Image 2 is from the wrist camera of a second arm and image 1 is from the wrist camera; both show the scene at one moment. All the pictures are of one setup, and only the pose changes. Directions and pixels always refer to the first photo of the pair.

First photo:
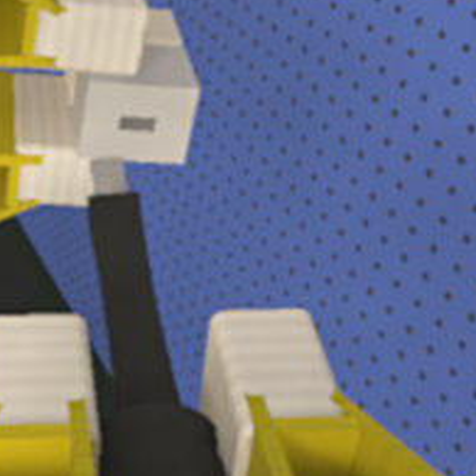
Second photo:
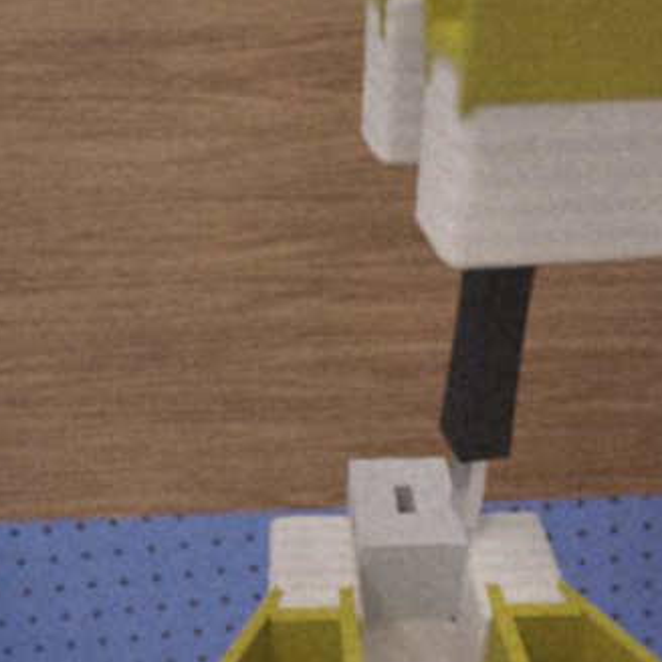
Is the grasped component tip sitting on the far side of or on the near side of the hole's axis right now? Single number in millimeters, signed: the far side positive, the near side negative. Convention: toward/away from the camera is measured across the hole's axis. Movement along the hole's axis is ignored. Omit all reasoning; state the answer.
4.4
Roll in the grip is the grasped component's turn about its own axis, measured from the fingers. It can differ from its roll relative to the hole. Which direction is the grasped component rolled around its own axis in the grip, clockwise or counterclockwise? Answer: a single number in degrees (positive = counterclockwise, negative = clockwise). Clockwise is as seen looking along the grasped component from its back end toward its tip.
4
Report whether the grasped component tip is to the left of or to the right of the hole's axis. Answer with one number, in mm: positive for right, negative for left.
-5.0
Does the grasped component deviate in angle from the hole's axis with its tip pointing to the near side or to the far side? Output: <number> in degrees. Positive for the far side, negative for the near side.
0
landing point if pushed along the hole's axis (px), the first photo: [105, 160]

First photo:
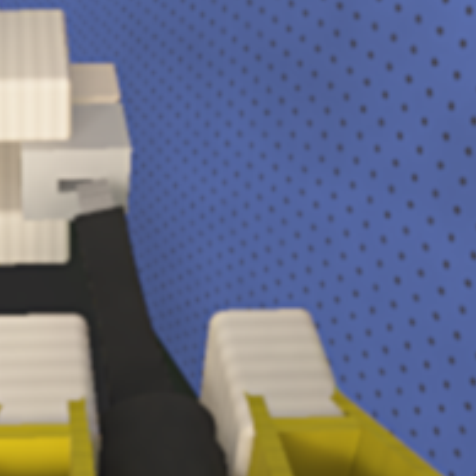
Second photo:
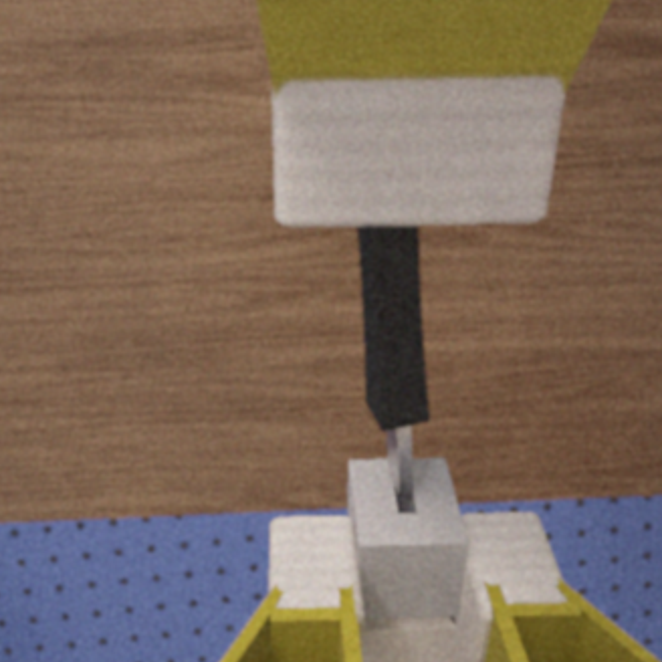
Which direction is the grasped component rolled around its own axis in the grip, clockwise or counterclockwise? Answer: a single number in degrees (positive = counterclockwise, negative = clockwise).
11
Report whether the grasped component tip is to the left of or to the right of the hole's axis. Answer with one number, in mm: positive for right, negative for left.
2.1
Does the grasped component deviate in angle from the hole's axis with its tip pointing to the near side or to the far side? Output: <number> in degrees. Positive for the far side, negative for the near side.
5
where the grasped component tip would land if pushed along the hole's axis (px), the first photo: [91, 183]

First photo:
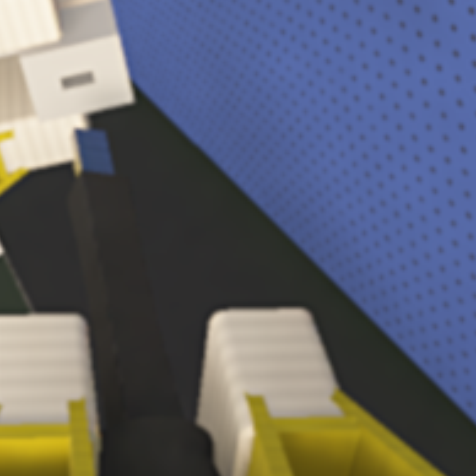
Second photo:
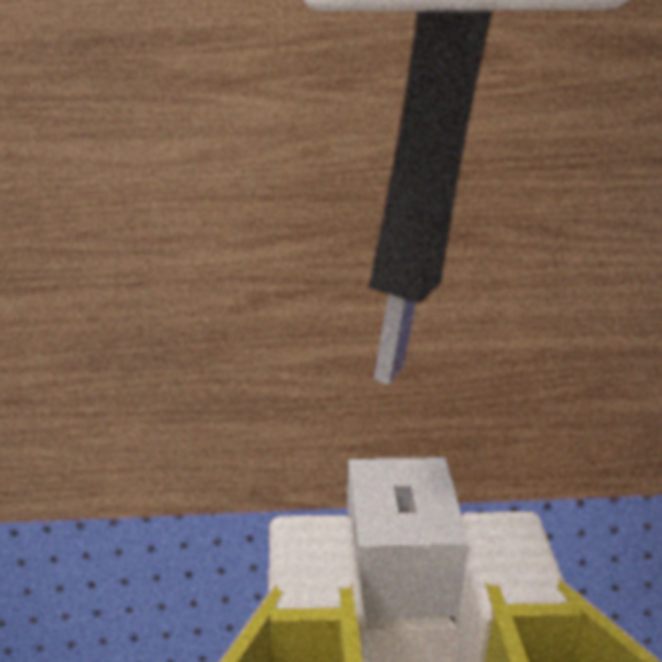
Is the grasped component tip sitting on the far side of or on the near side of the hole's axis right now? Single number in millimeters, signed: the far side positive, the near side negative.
-2.5
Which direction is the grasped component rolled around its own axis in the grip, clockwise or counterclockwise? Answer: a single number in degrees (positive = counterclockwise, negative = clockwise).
-16
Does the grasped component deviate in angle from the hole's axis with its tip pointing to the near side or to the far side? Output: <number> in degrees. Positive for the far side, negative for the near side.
-6
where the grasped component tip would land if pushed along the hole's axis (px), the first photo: [76, 65]
